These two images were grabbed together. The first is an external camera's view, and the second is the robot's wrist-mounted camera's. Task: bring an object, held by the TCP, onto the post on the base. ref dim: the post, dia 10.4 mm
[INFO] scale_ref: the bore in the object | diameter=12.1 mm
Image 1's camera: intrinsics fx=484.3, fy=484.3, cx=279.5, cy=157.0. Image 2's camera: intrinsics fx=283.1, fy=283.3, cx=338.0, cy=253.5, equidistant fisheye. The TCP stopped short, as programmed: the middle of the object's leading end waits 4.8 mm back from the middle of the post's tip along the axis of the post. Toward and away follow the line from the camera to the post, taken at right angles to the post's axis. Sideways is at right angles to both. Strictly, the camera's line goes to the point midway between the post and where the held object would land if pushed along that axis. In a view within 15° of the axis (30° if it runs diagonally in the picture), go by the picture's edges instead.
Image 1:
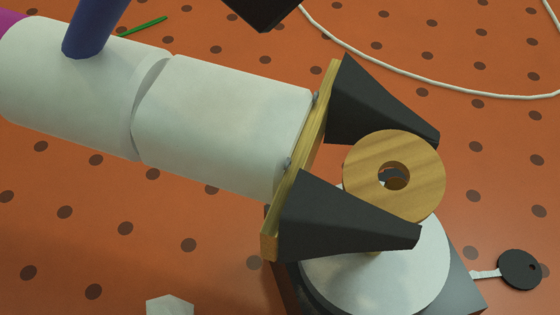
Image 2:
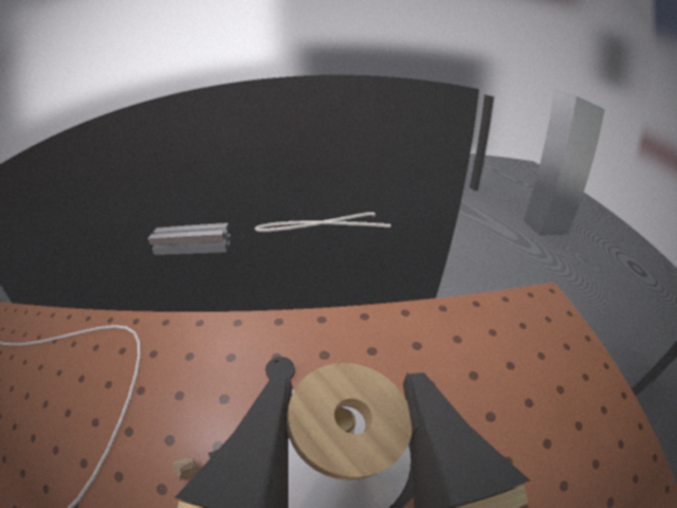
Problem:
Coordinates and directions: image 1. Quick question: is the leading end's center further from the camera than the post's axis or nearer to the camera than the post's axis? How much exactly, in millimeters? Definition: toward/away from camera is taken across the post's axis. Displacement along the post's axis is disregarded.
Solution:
Nearer, 2.2 mm

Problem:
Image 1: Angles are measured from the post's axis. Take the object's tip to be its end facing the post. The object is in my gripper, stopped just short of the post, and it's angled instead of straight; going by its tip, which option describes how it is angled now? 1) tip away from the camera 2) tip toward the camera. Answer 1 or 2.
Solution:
1

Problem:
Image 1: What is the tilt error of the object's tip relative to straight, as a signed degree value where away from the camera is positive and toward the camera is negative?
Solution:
+14°
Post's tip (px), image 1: (397, 186)
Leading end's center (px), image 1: (391, 181)
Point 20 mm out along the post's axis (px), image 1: (409, 158)
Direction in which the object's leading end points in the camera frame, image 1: [0.07, 0.37, 0.93]
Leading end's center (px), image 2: (347, 423)
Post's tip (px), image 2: (341, 419)
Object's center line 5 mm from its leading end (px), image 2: (351, 418)
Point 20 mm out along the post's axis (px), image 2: (341, 395)
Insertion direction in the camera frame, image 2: [0.00, 0.81, 0.58]
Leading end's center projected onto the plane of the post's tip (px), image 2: (346, 428)
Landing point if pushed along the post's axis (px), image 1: (388, 187)
